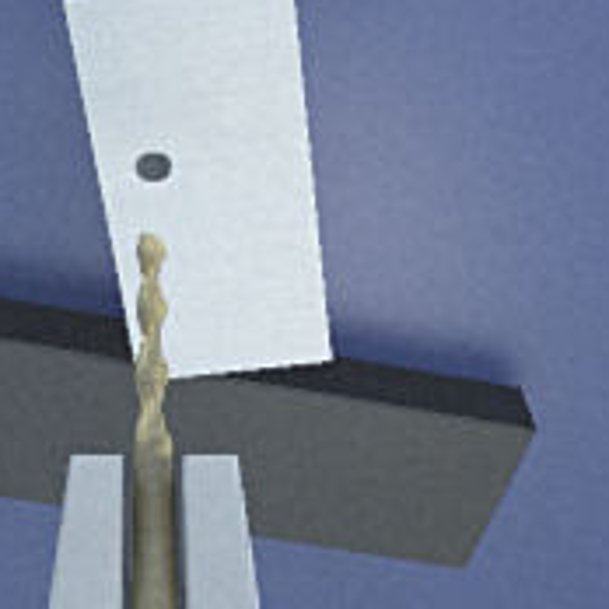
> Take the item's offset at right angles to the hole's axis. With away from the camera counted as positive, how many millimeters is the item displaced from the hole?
2.7 mm
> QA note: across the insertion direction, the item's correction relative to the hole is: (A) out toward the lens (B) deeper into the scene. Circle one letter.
A
